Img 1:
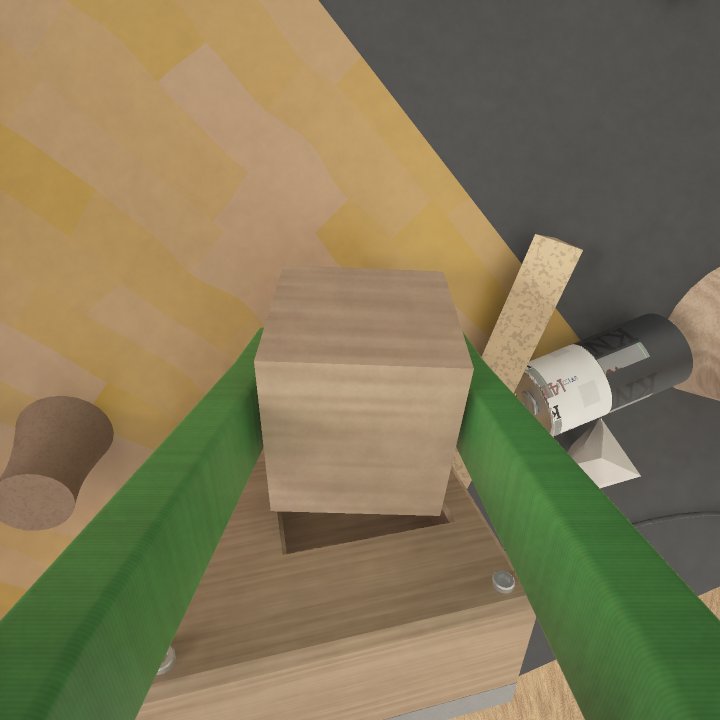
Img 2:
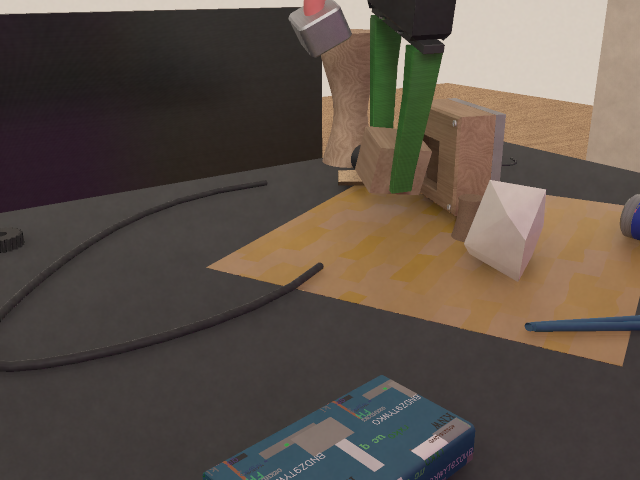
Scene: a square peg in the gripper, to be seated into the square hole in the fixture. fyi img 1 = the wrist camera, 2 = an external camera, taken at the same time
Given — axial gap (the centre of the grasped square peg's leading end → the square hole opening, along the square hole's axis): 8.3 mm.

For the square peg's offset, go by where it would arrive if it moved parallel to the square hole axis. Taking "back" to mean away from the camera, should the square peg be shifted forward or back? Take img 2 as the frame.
forward
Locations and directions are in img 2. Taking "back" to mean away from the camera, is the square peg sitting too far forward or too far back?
too far back
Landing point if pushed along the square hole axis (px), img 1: [356, 474]
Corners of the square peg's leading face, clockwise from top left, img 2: [414, 130], [432, 151], [418, 195], [402, 172]
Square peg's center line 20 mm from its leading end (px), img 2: [393, 160]
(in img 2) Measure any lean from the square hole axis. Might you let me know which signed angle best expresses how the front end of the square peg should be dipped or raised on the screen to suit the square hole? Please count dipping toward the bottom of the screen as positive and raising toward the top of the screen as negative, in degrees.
-8°
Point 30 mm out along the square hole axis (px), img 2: [391, 163]
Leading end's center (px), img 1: [356, 450]
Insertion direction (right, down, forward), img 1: [-0.01, 0.88, 0.48]
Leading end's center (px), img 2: [416, 162]
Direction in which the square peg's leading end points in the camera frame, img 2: [0.95, 0.02, 0.32]
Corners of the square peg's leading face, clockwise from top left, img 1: [291, 399], [422, 403], [440, 515], [270, 511]
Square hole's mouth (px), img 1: [352, 477]
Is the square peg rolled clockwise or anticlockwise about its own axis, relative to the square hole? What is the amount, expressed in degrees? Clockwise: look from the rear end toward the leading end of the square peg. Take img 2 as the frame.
14 degrees clockwise
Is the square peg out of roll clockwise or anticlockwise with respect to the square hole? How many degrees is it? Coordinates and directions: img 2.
14 degrees clockwise
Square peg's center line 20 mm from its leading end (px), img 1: [359, 391]
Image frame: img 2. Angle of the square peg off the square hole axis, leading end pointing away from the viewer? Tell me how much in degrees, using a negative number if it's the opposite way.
2
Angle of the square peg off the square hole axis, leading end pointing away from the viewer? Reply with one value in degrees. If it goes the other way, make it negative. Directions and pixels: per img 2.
2
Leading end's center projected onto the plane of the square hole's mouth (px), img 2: [425, 161]
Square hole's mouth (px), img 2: [426, 161]
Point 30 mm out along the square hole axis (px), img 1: [352, 381]
